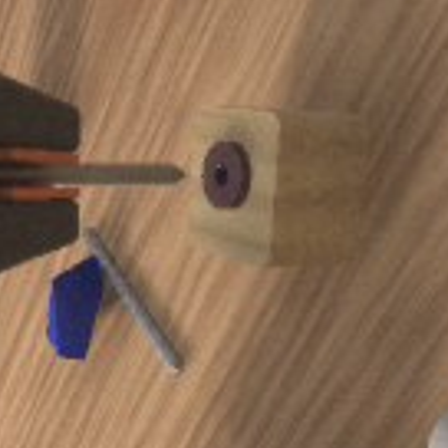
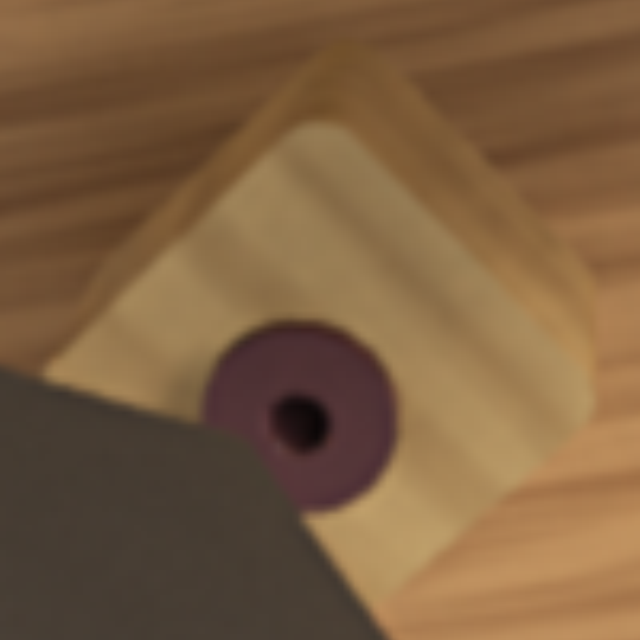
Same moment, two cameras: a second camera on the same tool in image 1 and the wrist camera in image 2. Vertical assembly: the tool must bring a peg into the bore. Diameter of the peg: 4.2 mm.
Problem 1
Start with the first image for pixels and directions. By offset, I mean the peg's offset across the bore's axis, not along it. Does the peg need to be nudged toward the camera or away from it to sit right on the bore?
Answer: Away from it
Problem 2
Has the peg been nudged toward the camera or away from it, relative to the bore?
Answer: Toward it
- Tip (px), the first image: [183, 174]
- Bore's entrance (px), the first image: [221, 175]
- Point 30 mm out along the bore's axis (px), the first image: [90, 174]
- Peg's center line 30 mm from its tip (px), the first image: [45, 173]
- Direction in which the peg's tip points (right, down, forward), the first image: [0.89, 0.00, 0.46]
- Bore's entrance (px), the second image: [298, 425]
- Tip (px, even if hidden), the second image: [236, 458]
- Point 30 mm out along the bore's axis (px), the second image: [245, 616]
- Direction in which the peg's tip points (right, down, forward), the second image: [0.01, -0.50, 0.87]
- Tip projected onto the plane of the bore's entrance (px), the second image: [256, 395]
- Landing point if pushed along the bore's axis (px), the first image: [231, 174]
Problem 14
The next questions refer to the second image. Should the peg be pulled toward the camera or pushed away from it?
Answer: pushed
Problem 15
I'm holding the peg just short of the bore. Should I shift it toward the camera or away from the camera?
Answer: I should shift it away from the camera.
